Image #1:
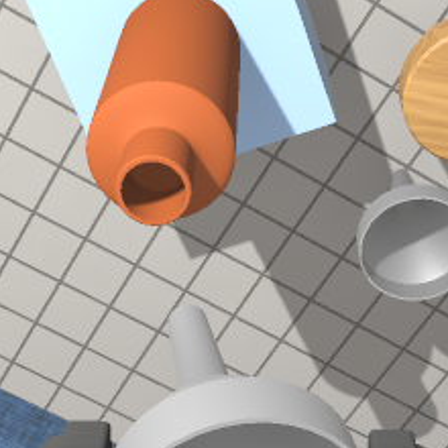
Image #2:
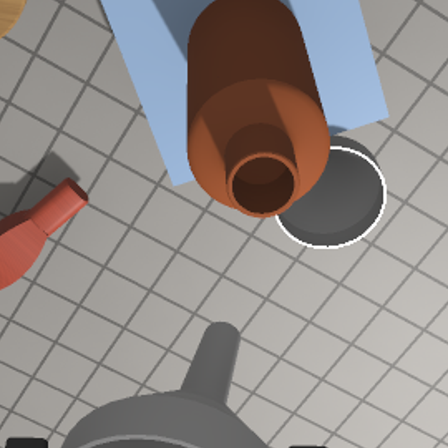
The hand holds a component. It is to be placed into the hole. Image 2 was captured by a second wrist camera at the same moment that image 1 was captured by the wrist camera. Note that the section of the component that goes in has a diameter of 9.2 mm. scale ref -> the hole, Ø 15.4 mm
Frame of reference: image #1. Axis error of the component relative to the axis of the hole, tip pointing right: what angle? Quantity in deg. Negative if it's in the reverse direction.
-11

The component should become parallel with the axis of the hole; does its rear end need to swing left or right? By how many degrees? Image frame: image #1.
left, 11°

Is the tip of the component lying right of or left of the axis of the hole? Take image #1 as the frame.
right

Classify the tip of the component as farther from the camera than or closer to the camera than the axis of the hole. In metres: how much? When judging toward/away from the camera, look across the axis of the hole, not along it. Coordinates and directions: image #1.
closer, 0.0049 m

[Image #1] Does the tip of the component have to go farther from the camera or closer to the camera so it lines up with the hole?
farther
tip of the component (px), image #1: (187, 321)
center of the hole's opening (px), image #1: (153, 192)
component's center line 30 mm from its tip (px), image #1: (213, 416)
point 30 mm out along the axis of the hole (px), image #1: (141, 252)
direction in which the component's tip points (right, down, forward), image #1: [-0.17, -0.50, 0.85]
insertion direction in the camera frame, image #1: [0.03, -0.51, 0.86]
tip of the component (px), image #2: (222, 337)
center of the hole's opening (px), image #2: (263, 185)
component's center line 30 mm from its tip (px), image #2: (193, 427)
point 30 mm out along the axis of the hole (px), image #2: (270, 243)
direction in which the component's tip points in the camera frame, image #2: [0.23, -0.53, 0.82]
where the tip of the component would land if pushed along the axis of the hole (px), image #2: (215, 196)
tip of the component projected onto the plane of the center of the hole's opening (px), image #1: (202, 180)
